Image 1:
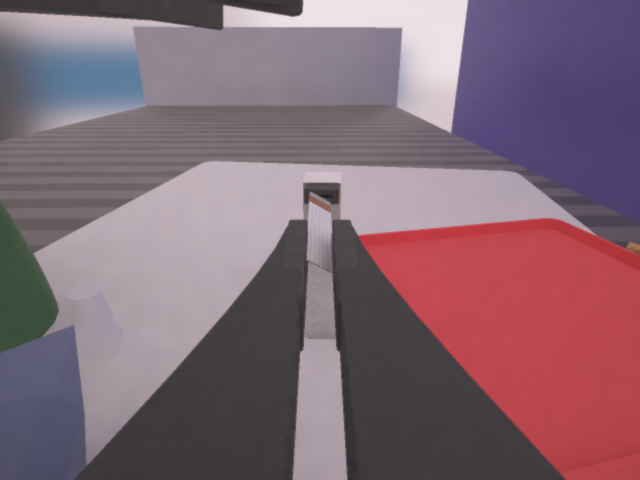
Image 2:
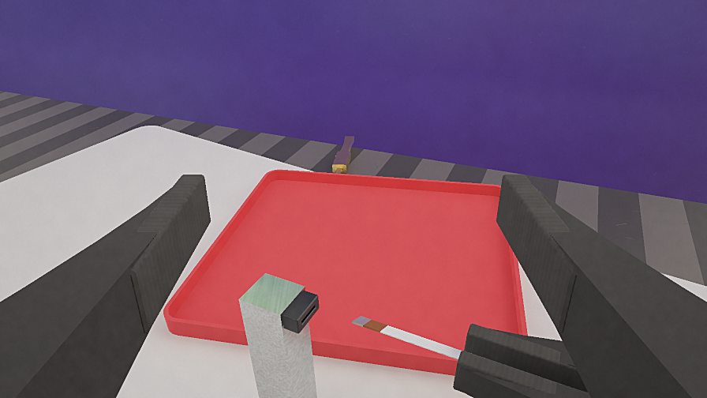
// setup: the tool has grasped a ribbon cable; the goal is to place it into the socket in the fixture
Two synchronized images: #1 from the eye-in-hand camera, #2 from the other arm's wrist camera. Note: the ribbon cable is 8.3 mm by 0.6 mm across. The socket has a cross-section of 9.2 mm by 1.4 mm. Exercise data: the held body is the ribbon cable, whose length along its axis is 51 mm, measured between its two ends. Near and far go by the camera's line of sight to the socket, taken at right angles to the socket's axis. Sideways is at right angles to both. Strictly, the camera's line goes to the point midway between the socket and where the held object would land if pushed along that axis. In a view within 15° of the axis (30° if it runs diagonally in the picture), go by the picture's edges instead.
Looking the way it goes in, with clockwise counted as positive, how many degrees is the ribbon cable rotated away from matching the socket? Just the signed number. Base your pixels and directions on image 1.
+30
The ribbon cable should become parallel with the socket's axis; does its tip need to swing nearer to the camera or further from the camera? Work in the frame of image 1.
Further
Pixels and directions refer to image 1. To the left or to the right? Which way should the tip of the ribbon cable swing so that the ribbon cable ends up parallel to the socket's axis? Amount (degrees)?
Right, 2°
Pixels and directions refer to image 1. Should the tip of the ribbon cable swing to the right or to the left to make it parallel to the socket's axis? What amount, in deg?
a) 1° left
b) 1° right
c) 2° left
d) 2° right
d
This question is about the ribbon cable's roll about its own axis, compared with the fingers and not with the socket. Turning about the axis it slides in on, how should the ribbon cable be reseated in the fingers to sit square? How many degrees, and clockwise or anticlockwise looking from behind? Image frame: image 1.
30 degrees anticlockwise
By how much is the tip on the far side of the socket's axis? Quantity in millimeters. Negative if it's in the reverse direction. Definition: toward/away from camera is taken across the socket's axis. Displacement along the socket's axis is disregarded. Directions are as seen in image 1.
-6
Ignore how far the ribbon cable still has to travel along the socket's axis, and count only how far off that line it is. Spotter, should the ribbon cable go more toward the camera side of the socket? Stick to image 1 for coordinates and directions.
No
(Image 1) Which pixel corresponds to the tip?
(320, 197)
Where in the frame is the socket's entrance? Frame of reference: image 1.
(321, 196)
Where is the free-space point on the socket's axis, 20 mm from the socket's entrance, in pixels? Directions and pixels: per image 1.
(319, 213)
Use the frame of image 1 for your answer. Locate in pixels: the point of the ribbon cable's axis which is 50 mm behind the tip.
(320, 265)
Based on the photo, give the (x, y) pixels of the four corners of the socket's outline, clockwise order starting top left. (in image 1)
(310, 194), (332, 195), (332, 198), (310, 198)
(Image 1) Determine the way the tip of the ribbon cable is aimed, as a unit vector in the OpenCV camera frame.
[0.00, -0.43, 0.90]
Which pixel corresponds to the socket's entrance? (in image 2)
(309, 314)
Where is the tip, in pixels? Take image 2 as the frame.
(356, 319)
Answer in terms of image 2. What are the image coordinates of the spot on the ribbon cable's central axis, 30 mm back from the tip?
(443, 349)
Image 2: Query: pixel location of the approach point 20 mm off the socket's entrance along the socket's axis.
(359, 332)
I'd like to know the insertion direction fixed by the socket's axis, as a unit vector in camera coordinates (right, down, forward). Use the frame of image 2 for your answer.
[-0.89, -0.21, 0.40]
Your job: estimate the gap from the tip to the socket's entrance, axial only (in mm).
19 mm
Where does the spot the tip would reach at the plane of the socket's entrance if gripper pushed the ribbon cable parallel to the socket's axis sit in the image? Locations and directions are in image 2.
(308, 302)
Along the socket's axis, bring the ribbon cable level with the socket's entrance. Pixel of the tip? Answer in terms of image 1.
(321, 183)
